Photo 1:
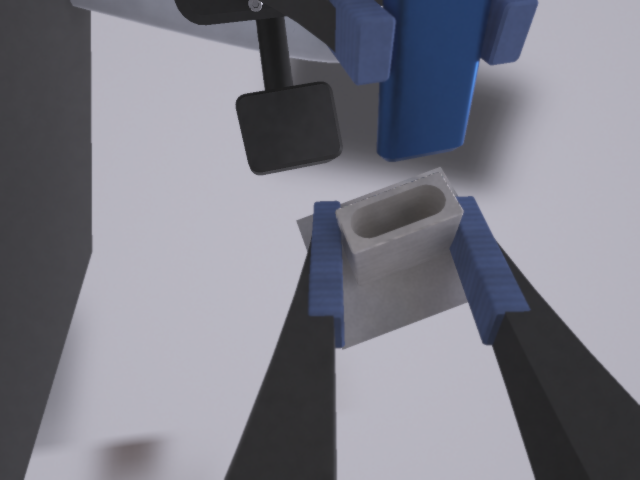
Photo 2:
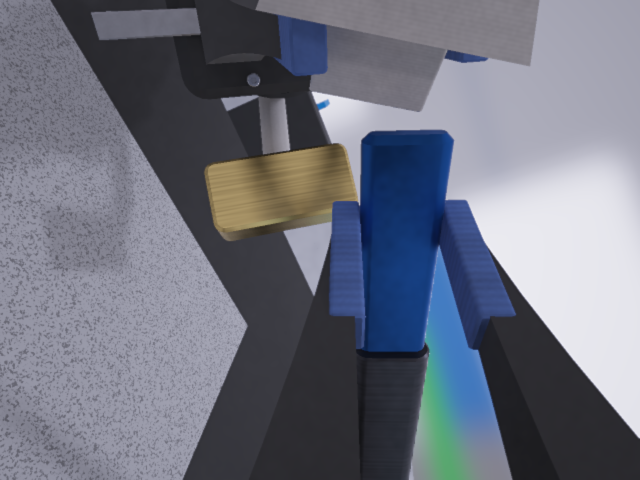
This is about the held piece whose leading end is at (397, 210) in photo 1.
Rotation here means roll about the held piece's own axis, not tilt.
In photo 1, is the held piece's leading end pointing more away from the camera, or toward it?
toward
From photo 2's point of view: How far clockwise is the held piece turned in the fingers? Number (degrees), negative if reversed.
18
